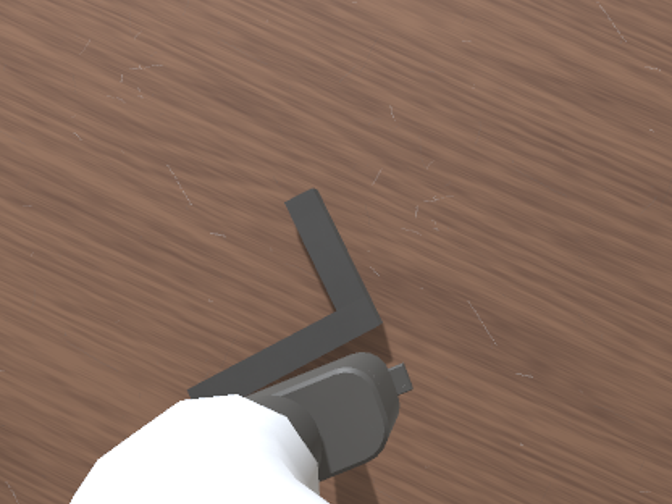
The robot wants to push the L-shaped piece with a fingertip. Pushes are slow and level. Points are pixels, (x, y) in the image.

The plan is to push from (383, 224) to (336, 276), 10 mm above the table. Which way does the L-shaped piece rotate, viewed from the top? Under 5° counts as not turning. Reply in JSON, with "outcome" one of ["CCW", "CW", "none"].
{"outcome": "none"}
